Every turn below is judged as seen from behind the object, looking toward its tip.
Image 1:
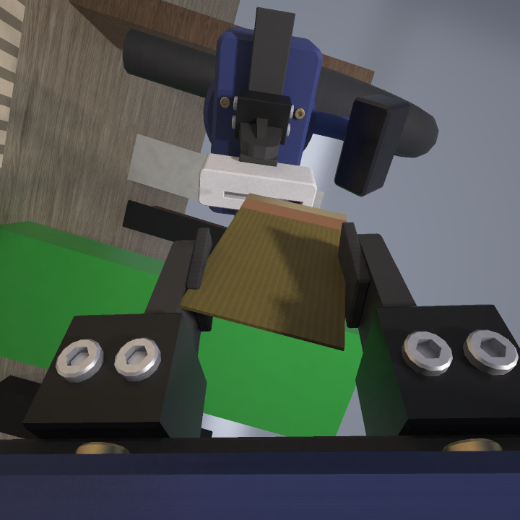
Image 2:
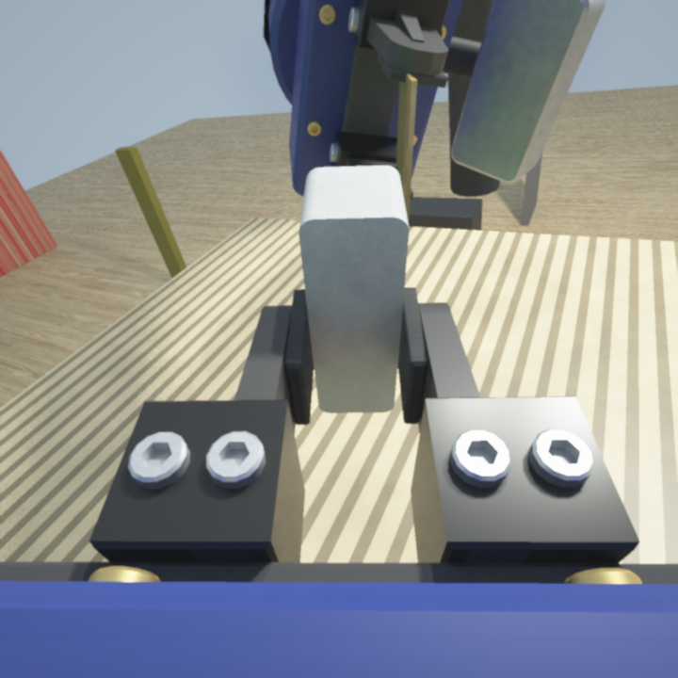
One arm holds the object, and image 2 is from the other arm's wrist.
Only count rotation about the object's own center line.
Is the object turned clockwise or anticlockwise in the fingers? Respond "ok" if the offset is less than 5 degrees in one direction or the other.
clockwise
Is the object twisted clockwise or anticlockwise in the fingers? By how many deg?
clockwise, 11.4 degrees
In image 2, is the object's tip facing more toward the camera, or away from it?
toward
